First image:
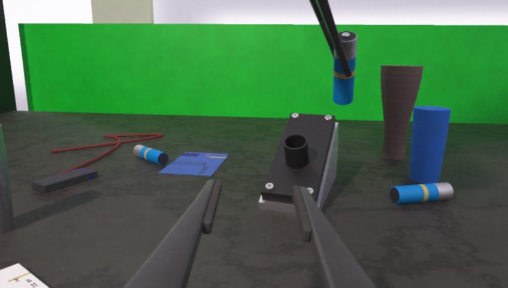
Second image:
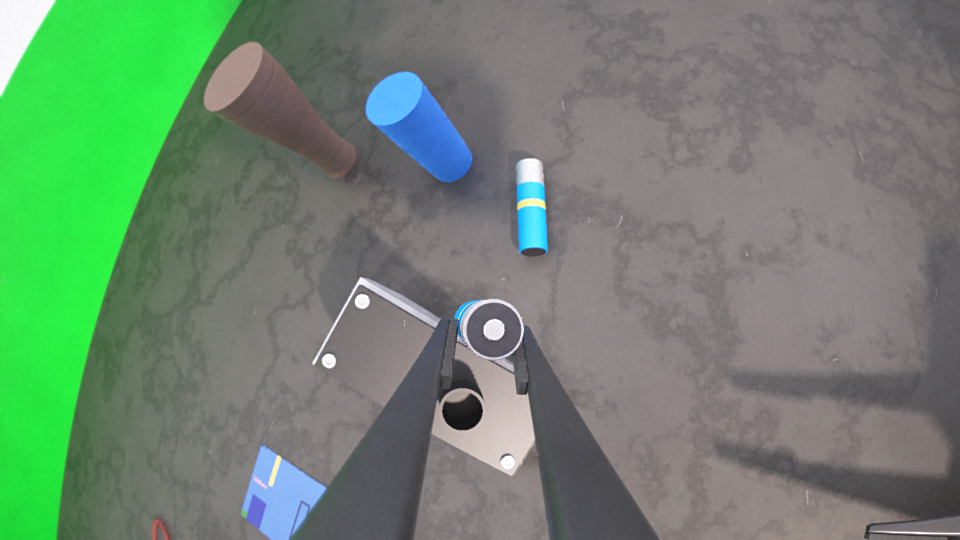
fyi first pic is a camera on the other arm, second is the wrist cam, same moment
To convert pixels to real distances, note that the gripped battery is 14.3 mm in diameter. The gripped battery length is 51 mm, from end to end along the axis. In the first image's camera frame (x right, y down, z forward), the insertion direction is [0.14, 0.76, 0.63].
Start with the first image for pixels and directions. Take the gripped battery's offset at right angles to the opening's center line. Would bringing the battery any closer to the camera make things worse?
No
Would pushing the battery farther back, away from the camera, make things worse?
Yes
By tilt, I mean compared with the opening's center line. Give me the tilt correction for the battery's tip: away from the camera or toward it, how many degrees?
Toward the camera, 2°
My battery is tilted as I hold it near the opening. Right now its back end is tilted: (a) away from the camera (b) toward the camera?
b
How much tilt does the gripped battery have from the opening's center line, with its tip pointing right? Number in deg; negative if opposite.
-2
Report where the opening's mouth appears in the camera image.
[295, 141]
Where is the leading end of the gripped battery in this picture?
[342, 99]
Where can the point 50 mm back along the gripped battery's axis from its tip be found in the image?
[345, 35]
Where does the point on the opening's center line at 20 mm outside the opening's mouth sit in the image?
[293, 120]
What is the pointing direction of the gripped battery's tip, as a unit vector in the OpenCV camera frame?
[0.12, 0.74, 0.67]
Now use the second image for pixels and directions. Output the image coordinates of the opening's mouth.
[462, 411]
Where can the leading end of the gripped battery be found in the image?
[475, 322]
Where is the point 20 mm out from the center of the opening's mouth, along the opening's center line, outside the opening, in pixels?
[463, 423]
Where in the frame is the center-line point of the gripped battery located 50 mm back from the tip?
[494, 330]
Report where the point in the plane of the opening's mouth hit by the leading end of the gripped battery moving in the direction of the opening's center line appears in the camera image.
[472, 318]
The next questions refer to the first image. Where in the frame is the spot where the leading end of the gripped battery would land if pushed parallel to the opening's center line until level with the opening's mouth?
[342, 132]
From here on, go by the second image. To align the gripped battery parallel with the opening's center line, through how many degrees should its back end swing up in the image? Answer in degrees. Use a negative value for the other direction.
-1
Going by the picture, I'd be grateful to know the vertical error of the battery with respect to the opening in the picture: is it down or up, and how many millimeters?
Up, 37.2 mm
